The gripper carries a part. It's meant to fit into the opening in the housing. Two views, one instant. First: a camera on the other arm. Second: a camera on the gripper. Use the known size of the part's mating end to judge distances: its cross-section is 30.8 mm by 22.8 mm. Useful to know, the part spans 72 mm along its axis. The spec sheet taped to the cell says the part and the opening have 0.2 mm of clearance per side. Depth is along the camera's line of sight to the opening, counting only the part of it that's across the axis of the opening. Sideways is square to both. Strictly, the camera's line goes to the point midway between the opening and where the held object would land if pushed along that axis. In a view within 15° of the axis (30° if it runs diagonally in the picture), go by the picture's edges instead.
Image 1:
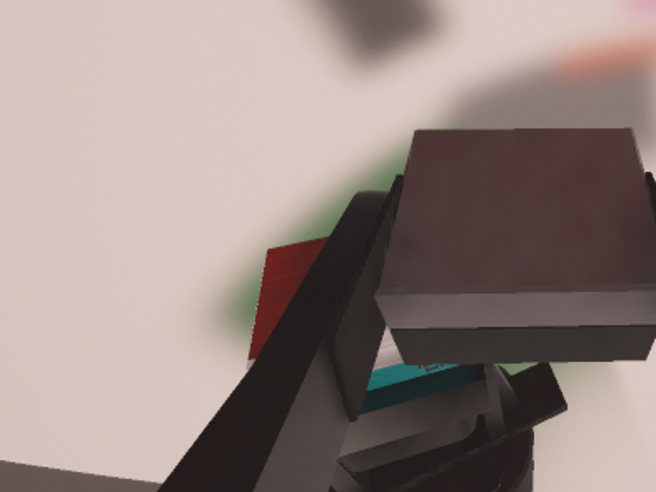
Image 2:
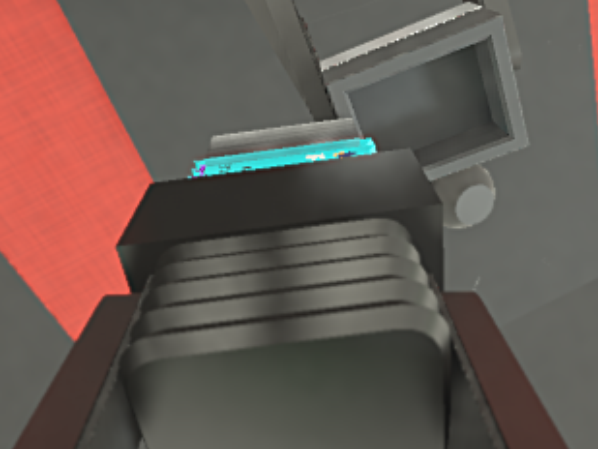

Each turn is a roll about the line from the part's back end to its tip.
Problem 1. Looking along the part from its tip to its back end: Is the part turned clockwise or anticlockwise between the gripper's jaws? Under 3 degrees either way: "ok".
Clockwise
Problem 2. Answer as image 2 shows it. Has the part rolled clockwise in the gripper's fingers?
No
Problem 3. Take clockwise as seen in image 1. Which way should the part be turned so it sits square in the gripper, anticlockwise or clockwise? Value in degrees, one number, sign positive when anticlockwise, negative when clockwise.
8
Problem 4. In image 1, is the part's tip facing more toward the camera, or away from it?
Toward
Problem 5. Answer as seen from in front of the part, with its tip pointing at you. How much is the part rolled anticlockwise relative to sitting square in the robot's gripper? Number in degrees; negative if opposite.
-8
